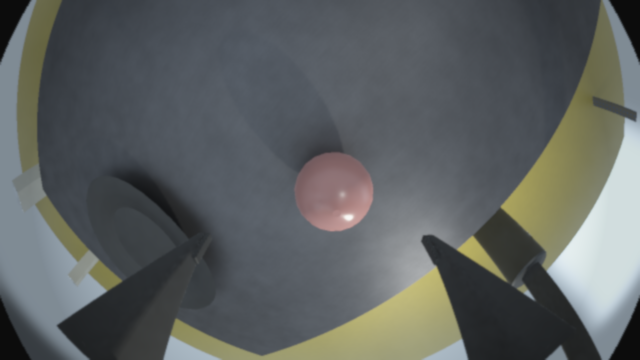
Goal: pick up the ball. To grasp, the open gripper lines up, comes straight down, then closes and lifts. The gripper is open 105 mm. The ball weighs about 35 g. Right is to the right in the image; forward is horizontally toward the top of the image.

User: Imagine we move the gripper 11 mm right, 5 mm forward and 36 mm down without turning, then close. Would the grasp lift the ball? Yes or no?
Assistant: Yes
